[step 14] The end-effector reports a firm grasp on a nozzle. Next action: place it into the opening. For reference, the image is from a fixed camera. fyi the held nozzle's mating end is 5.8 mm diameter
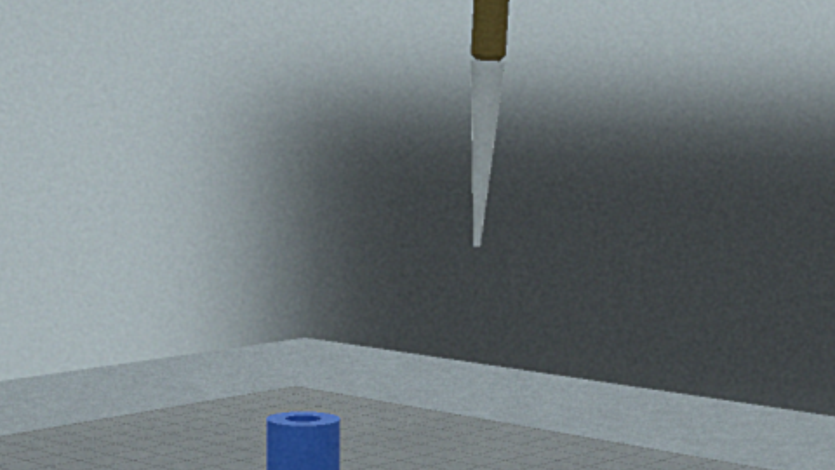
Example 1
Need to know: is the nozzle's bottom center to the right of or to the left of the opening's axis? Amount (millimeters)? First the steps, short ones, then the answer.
Bottom at x=476, y=246, opening at x=303, y=418
Gap along the axis ≈ 31.3 mm
Pushed straight in, it lands at x=473, y=426
Its miss has a component of 170.6 px to the right
Scale that way ≈ 5.73 px/mm
Offset = 170.6 / 5.73 = 29.8 mm
Answer: Right, 29.8 mm
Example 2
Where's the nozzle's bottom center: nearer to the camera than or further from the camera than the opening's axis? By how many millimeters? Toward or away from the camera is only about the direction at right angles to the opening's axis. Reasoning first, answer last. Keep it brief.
Bottom at x=476, y=246, opening at x=303, y=418
Gap along the axis ≈ 31.3 mm
Pushed straight in, it lands at x=473, y=426
Its miss has a component of 6.4 px nearer to the camera
Scale that way ≈ 1.11 px/mm
Offset = 6.4 / 1.11 = 5.8 mm
Answer: Nearer, 5.8 mm
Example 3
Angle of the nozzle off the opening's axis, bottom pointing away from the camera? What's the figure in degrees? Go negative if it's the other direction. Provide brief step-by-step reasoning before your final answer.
If it were straight, the nozzle would be seen about 85° from end-on
It's seen about 84° from end-on
Its rear end leans 85 - 84 = 1° nearer to the camera, so its bottom points further from the camera
Answer: +1
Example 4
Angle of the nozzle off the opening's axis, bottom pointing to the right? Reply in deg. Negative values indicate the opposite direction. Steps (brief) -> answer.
Bottom at x=476, y=246
30 mm back along its center line: x=487, y=67
If it were straight, that would be at x=480, y=67
The difference has a component of 7.1 px to the right
At about 5.97 px/mm, that's 7.1 / 5.97 = 1.2 mm
Its rear end leans asin(1.2 / 30) = 2° that way, so its bottom points to the left
Answer: -2
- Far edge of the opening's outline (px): x=304, y=415
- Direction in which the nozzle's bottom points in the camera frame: [-0.05, 0.99, 0.16]
